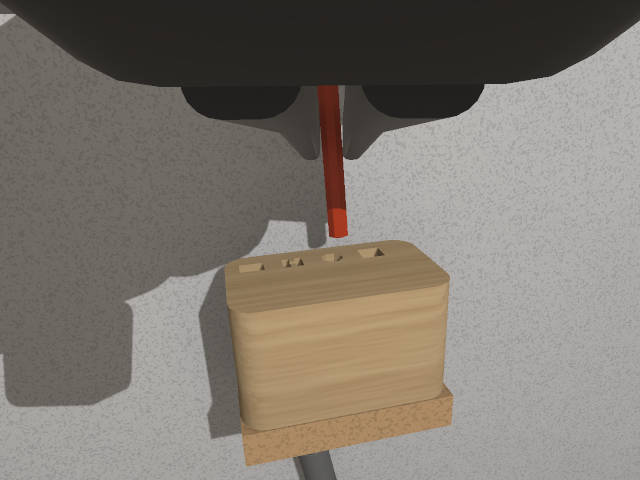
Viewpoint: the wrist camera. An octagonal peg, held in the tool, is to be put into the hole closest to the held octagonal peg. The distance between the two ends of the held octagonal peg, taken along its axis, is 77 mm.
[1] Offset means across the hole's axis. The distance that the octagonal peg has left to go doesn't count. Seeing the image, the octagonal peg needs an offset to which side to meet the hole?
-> The left
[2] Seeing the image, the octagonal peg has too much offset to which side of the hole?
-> The right
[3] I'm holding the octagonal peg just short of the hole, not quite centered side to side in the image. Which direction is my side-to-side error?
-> Rightward.
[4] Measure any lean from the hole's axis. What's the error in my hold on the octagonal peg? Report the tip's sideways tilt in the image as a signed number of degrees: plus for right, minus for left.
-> 2.3°
